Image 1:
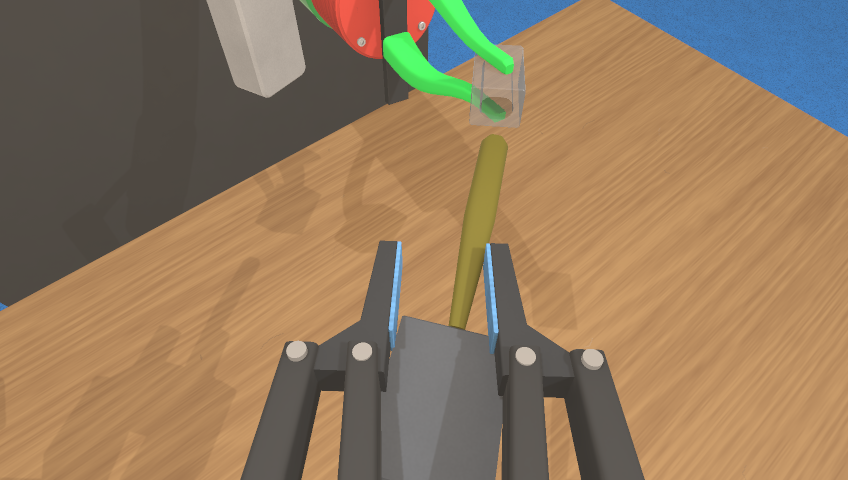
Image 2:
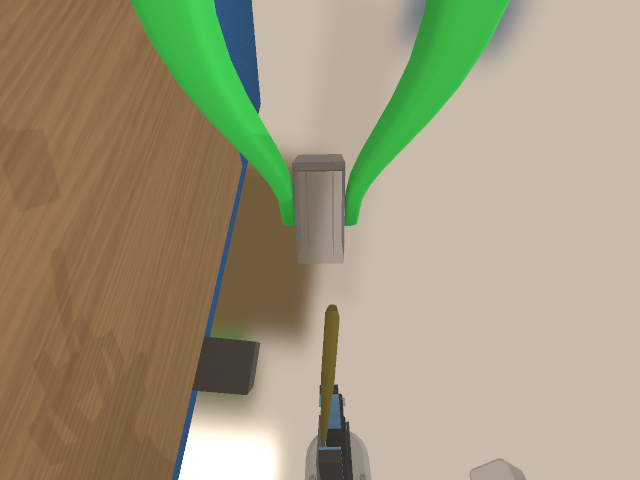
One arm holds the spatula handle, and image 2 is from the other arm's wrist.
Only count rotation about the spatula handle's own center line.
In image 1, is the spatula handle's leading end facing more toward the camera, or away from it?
Away

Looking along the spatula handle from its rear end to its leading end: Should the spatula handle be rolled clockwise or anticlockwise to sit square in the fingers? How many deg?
4° anticlockwise
